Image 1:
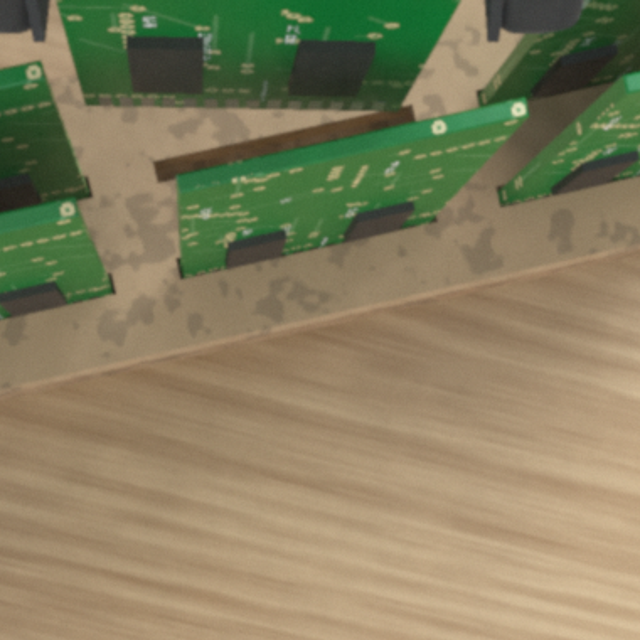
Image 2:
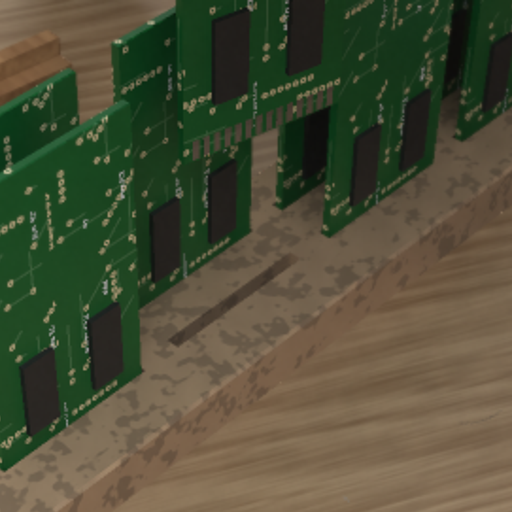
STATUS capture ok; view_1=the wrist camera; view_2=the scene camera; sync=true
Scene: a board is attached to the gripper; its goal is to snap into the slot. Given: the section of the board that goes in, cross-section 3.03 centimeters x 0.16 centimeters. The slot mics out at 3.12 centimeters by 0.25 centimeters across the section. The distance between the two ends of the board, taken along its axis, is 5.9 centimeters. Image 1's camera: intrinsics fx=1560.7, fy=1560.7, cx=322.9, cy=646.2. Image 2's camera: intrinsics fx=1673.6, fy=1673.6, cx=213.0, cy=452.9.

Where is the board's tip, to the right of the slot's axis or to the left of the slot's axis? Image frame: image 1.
left

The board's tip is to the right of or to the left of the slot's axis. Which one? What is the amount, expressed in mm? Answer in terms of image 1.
left, 6.0 mm

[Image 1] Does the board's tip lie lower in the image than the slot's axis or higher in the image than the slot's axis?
lower

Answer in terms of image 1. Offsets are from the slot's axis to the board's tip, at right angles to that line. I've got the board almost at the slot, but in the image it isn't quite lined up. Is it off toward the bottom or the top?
bottom

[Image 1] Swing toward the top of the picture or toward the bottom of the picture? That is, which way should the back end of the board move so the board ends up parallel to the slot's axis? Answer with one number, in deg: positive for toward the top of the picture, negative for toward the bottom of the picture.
0.0

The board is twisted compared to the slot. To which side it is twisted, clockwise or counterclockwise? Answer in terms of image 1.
Clockwise
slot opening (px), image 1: (285, 143)
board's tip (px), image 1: (243, 100)
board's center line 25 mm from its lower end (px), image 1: (253, 27)
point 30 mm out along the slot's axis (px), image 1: (303, 79)
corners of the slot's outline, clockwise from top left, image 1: (152, 161), (412, 104), (417, 126), (157, 183)
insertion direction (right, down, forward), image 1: [-0.08, -0.11, 0.99]
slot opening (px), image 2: (235, 298)
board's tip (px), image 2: (260, 131)
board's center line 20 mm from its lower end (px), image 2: (263, 24)
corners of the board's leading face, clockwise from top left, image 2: (178, 161), (332, 98), (338, 103), (184, 166)
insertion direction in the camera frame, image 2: [0.00, 0.68, 0.74]
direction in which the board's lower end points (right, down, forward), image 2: [0.00, 0.68, 0.74]
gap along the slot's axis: 31.2 mm
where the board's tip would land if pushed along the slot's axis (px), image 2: (256, 277)
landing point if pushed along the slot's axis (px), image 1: (234, 164)

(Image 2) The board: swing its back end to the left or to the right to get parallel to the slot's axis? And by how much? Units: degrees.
0.0 degrees

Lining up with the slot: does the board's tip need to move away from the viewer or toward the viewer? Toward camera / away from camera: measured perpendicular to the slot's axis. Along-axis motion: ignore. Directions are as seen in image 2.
toward

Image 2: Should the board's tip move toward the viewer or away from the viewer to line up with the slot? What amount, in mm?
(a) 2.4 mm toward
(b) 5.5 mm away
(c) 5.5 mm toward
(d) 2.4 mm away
c
